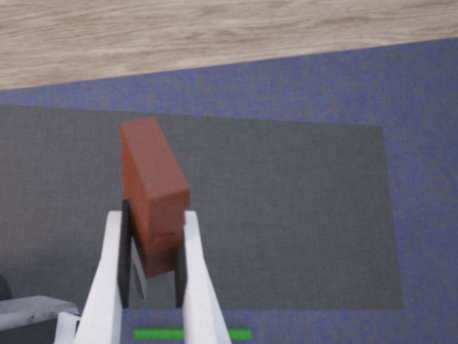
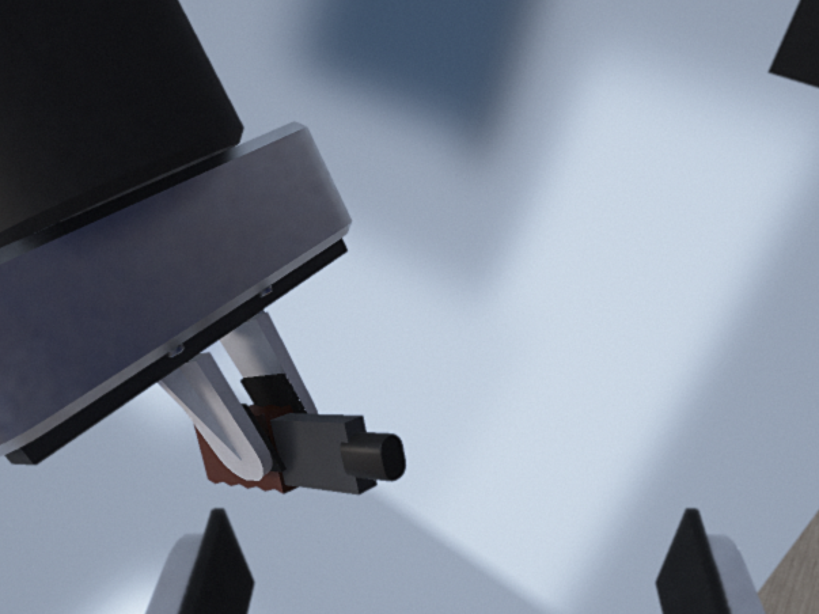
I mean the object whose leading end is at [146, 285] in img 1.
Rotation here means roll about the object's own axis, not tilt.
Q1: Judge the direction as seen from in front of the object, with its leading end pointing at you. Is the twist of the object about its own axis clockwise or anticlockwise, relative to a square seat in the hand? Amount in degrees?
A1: Clockwise, 18 deg
